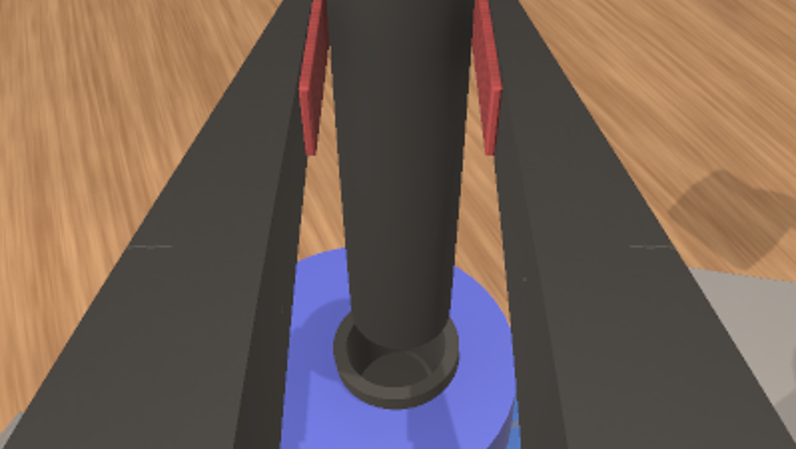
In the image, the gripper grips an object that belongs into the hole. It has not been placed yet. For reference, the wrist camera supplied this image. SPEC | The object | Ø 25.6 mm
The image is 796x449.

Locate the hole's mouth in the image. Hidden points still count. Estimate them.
x=395, y=344
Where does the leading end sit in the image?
x=400, y=307
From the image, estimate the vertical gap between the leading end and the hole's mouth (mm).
19 mm
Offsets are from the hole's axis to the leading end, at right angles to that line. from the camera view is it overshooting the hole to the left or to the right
to the right
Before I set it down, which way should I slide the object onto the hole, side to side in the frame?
Left
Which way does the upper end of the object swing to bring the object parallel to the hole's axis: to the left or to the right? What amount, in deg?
Left, 4°
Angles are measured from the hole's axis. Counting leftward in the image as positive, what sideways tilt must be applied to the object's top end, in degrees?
4°
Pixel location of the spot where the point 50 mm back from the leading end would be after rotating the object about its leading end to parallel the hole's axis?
x=385, y=180
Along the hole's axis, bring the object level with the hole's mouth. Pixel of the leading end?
x=405, y=343
